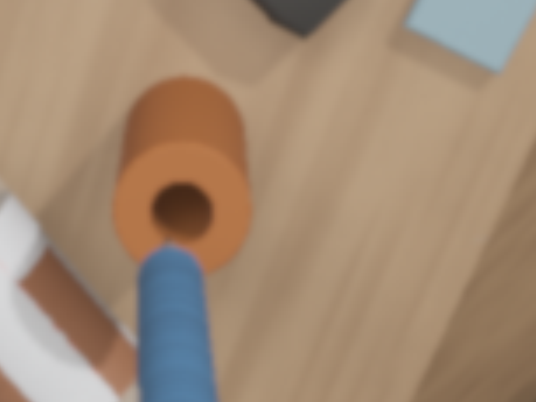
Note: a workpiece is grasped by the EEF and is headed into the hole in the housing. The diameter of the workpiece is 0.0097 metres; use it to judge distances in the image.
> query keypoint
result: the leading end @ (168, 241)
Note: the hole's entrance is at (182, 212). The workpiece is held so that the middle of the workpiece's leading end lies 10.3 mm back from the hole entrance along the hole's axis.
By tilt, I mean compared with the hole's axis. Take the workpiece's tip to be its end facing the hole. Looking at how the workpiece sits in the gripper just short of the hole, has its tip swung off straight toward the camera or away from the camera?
Its tip has swung 2° away from the camera.
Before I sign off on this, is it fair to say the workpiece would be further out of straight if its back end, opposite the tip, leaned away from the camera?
No
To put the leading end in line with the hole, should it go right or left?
right
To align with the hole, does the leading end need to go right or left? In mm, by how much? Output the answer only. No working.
2.0 mm right
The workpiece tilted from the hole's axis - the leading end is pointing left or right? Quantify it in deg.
2° left
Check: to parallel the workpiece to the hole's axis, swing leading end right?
yes
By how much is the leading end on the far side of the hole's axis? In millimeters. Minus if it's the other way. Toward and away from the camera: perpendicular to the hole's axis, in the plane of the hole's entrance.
1.4
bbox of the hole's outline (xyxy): [149, 181, 214, 244]
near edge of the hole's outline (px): (183, 181)
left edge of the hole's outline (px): (149, 211)
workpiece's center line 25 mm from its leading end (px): (171, 290)
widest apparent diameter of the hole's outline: 65 px
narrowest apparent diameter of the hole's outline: 63 px
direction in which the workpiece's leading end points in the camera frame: [-0.03, -0.47, 0.88]
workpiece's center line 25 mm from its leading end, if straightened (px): (164, 296)
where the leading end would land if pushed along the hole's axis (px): (169, 220)
